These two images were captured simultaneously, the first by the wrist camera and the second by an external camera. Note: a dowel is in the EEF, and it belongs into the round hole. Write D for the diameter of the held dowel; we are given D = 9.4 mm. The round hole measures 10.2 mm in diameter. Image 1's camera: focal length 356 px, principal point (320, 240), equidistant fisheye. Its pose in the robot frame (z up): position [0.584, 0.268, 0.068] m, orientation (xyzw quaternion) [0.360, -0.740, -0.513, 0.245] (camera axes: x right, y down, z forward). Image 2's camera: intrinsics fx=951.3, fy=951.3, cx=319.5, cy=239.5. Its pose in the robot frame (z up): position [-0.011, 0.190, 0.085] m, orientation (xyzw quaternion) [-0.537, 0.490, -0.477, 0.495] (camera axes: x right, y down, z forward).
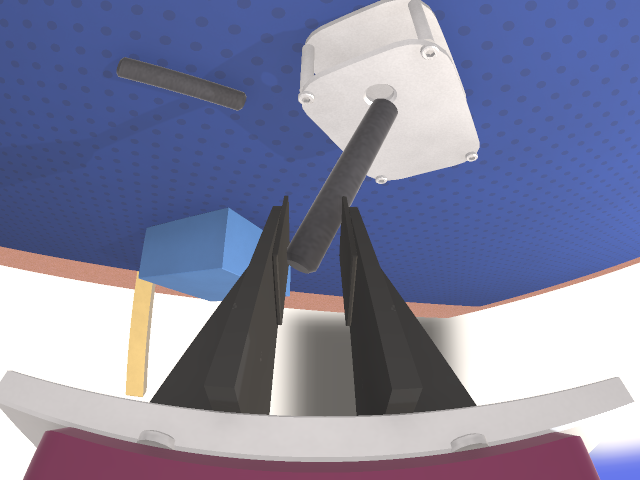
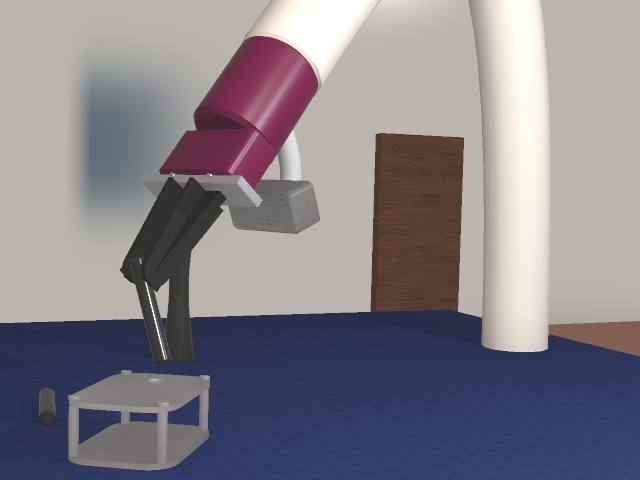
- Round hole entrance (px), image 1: (380, 95)
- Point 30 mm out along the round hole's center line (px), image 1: (388, 164)
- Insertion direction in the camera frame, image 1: [0.01, -0.93, 0.35]
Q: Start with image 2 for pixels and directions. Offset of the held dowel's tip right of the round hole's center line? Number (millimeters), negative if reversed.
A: +3.4
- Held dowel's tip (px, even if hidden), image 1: (386, 106)
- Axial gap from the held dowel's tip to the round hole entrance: 8.8 mm
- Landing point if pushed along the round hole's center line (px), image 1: (383, 88)
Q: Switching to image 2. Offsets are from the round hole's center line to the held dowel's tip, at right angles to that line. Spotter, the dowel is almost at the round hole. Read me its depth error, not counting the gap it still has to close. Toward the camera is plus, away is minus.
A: -1.9 mm
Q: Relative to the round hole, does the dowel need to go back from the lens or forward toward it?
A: Forward toward the lens, 1.9 mm.
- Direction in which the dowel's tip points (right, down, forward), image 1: [0.45, -0.83, 0.35]
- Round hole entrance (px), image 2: (157, 380)
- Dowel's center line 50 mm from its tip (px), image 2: (142, 279)
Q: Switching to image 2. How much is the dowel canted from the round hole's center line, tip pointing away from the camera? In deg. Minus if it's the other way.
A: -22
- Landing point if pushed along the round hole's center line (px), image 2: (163, 380)
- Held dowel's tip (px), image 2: (163, 364)
